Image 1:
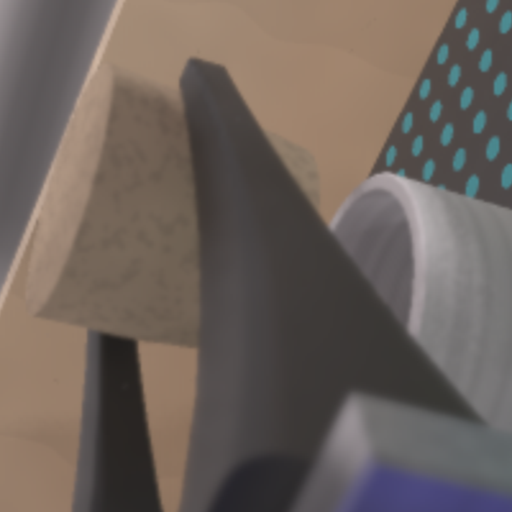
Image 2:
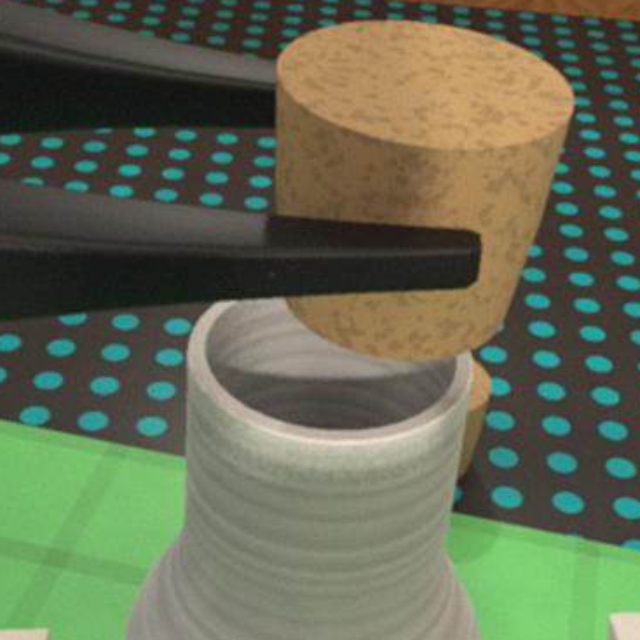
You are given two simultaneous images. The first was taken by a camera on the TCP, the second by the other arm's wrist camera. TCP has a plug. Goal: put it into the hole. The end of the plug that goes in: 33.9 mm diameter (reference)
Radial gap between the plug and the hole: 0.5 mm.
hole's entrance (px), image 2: (331, 350)
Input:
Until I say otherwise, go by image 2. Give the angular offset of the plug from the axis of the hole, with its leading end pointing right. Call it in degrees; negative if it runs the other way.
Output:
-1
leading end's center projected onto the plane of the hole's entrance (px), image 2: (385, 360)
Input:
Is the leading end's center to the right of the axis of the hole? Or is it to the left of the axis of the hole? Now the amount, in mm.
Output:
right, 8 mm
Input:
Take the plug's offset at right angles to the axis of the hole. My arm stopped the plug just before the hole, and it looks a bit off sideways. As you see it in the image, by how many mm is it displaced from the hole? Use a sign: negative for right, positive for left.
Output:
-8 mm
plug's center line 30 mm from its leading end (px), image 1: (76, 188)
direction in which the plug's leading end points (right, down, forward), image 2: [-0.10, 0.84, 0.53]
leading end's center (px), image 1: (275, 249)
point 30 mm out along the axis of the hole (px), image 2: (348, 158)
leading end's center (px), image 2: (393, 293)
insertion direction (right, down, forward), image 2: [-0.07, 0.85, 0.52]
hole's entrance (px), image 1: (353, 312)
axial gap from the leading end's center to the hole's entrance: 11 mm
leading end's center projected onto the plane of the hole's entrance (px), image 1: (346, 270)
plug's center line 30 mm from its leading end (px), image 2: (424, 88)
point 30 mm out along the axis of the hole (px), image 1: (150, 255)
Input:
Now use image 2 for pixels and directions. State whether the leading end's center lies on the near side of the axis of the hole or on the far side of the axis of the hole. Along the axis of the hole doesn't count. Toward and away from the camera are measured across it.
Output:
near side
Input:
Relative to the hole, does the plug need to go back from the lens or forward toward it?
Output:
Back from the lens, 1 mm.
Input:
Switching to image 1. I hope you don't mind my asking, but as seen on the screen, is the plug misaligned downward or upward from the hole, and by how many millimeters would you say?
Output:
Upward, 5 mm
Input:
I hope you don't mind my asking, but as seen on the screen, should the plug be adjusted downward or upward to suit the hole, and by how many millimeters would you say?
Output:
Downward, 5 mm
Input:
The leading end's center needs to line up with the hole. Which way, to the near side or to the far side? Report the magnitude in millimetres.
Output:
near side, 6 mm
